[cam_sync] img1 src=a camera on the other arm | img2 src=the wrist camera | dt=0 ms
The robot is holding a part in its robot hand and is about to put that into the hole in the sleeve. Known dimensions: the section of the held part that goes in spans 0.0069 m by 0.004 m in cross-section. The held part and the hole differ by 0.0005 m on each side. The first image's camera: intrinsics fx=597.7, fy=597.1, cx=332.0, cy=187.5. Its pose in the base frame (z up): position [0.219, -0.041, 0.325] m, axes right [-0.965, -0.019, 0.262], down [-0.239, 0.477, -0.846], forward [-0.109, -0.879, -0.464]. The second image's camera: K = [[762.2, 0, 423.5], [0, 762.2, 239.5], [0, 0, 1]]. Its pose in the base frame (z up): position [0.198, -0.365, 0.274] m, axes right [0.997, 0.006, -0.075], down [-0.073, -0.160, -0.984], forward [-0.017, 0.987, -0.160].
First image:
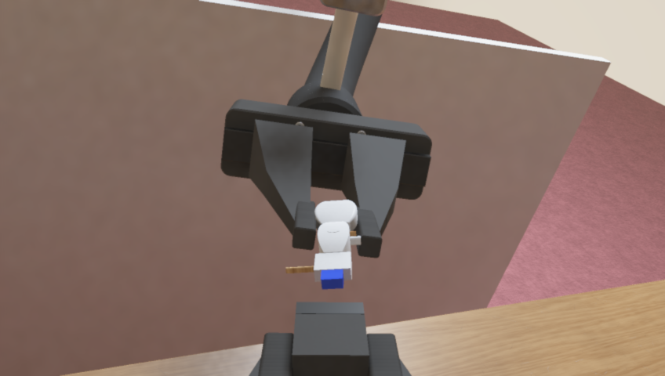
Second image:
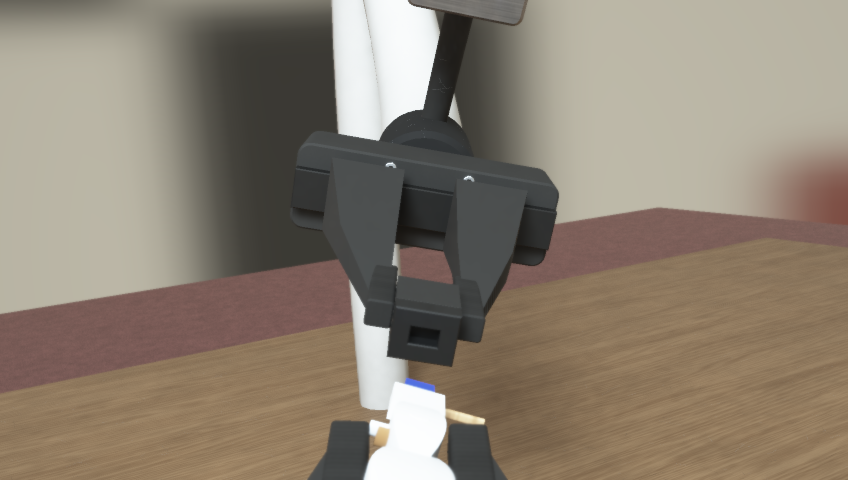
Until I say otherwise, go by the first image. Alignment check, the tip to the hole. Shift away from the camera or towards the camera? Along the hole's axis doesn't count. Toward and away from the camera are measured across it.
towards
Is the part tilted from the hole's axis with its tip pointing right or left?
left
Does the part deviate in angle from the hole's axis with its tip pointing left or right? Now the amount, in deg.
left, 2.8 degrees
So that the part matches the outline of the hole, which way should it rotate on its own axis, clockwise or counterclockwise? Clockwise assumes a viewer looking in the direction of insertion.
counterclockwise
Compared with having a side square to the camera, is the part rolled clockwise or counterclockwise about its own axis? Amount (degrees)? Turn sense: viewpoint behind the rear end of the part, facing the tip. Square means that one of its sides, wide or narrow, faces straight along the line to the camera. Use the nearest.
clockwise, 7.6 degrees
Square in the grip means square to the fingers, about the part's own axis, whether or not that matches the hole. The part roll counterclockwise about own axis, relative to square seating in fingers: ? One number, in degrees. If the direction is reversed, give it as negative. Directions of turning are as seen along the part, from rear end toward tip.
-13.7
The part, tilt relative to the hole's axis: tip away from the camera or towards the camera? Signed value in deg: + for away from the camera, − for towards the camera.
+5.3
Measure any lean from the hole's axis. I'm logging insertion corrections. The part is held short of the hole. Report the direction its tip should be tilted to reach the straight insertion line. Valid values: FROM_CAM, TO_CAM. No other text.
TO_CAM
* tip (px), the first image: (332, 284)
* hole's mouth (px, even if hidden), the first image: (329, 325)
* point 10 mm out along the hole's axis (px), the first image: (329, 305)
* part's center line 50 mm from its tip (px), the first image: (336, 210)
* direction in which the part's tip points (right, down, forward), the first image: [-0.03, 0.43, -0.90]
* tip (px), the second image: (418, 389)
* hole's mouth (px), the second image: (424, 337)
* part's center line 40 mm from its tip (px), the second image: (410, 474)
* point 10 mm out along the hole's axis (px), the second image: (424, 354)
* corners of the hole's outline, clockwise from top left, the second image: (411, 326), (440, 331), (437, 348), (408, 343)
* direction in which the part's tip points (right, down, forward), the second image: [0.03, -0.20, 0.98]
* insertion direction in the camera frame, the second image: [0.00, -0.30, 0.95]
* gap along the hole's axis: 25.7 mm
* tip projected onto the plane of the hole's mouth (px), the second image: (418, 342)
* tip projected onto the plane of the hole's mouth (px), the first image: (333, 330)
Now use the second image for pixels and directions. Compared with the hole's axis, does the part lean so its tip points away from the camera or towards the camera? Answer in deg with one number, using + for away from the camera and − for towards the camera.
+5.8
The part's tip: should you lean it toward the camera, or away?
toward
